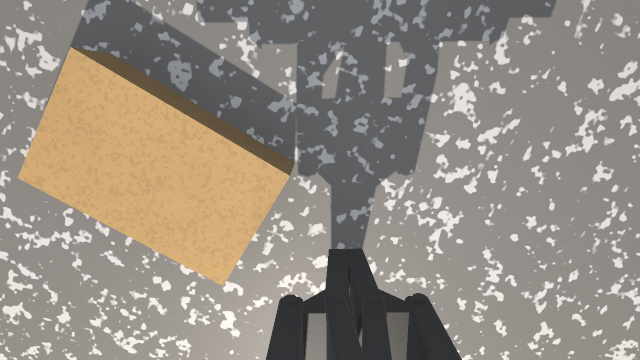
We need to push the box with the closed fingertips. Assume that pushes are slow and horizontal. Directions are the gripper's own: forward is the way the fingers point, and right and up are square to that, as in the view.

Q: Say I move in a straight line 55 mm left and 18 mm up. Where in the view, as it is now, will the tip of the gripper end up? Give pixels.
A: (220, 238)

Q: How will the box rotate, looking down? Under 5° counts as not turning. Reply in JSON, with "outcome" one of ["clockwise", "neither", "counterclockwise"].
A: {"outcome": "clockwise"}

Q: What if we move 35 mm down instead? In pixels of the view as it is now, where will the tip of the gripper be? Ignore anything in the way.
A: (345, 339)

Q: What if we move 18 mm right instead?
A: (384, 272)

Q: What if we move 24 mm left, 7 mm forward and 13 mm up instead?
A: (292, 239)
